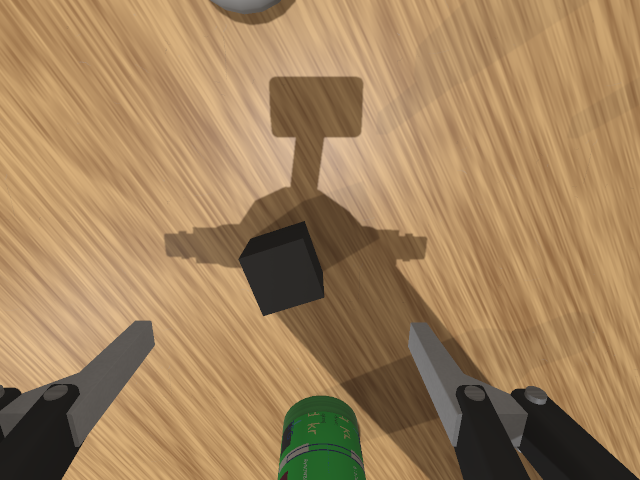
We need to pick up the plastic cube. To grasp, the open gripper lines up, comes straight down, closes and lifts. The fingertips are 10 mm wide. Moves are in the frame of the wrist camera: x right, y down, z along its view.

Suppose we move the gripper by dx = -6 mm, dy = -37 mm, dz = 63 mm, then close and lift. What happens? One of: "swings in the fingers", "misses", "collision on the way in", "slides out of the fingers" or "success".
slides out of the fingers
